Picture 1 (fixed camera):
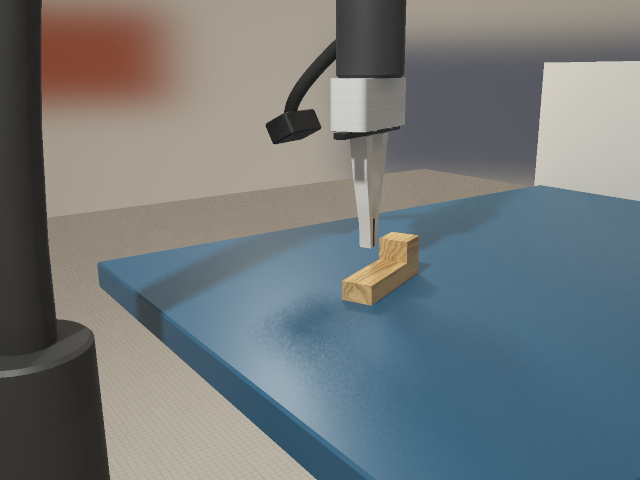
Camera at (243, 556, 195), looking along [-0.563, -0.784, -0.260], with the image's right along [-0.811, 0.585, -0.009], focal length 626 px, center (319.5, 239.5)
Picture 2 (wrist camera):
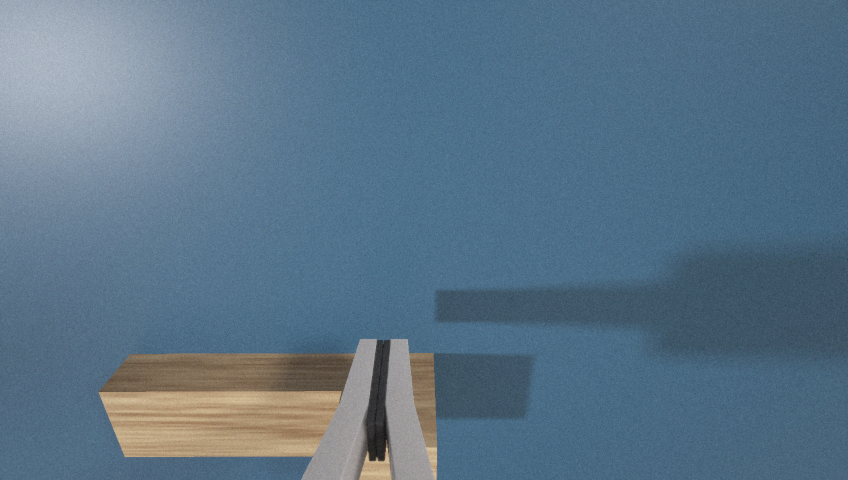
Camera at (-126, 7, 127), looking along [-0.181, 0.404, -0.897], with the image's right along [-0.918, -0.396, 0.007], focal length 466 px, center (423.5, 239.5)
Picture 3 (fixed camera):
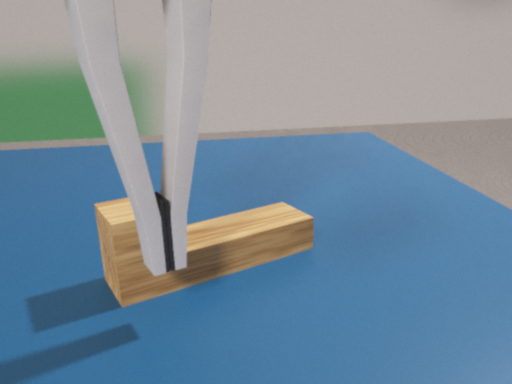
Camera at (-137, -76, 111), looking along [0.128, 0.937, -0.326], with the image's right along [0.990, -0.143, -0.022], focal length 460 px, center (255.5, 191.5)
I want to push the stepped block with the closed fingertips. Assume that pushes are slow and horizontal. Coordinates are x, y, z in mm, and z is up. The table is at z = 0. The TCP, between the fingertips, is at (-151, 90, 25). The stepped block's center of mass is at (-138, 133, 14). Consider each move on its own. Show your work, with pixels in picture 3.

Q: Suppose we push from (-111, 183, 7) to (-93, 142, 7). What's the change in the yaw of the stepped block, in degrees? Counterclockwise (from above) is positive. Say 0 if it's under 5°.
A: Center of mass: (196, 242)
Path: (241, 214) to (283, 240)
Looking along the push, its line passes 45 mm left of the center of mass.
Pushing on the left turns it clockwise.
Answer: -26

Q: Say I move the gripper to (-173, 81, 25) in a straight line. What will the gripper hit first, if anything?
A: Path of the gripper's tip: (165, 265) to (104, 281)
Height above the table: 25 mm to 25 mm
Nothing is in the way.
Answer: Nothing

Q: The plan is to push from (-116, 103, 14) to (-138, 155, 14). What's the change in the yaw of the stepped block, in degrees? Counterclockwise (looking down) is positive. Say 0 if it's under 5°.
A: Center of mass: (196, 242)
Path: (248, 266) to (196, 223)
Looking along the push, its line passes 9 mm right of the center of mass.
Pushing on the right turns it counterclockwise.
Answer: 38

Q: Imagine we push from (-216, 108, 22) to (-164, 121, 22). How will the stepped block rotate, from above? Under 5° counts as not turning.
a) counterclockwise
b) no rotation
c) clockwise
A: Center of mass: (196, 242)
Path: (10, 264) to (139, 241)
Looking along the push, its line passes 4 mm right of the center of mass.
That leaves almost no lever to turn it.
Answer: b

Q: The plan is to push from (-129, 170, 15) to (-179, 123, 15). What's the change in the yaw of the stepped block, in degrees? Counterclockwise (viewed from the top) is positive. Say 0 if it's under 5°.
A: Center of mass: (196, 242)
Path: (211, 211) to (108, 255)
Looking along the push, its line passes 21 mm right of the center of mass.
Pushing on the right turns it counterclockwise.
Answer: 11
